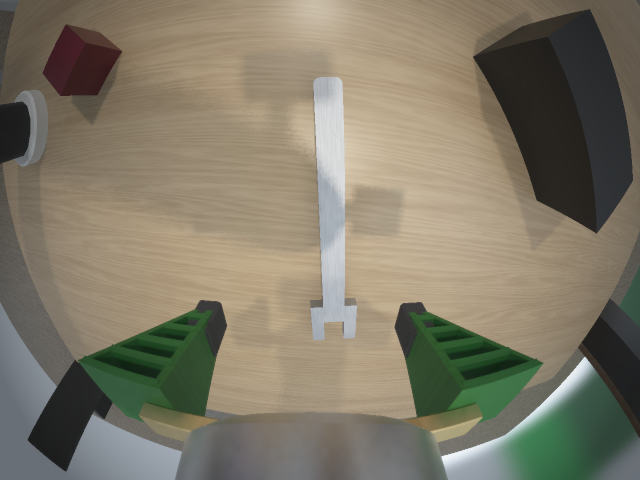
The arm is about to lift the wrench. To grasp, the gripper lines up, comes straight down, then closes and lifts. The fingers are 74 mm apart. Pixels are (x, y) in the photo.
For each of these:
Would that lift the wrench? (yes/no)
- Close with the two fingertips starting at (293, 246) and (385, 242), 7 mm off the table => yes
